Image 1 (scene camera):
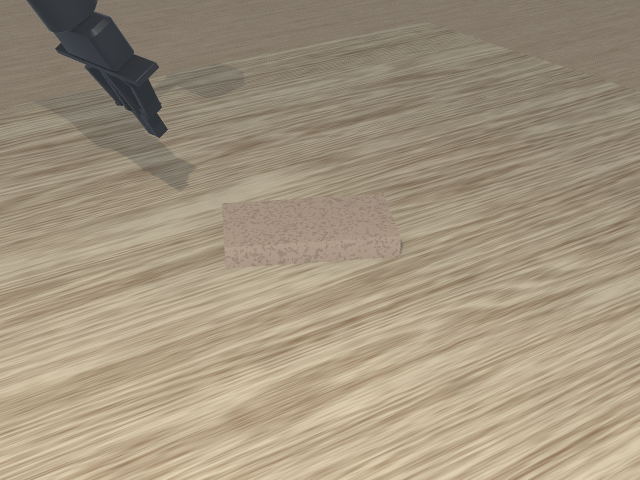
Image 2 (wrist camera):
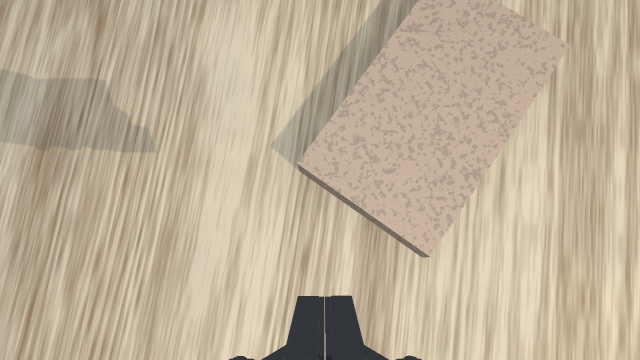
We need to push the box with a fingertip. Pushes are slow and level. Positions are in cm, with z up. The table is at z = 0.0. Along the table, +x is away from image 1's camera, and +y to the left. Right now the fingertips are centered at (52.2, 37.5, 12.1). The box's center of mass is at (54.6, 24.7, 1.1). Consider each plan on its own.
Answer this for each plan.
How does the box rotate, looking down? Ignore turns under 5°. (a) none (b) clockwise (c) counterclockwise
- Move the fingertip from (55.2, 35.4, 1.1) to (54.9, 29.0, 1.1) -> a
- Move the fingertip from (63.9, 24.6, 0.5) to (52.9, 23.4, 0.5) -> b
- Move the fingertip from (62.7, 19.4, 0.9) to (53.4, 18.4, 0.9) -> b
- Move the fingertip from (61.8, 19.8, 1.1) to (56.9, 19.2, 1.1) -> b
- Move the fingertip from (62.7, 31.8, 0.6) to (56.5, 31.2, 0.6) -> c
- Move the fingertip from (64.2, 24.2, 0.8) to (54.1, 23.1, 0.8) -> b
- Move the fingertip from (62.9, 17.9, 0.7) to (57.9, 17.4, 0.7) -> b
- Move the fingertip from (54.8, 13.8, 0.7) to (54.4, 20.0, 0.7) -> a
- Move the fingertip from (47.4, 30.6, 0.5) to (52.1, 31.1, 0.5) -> b
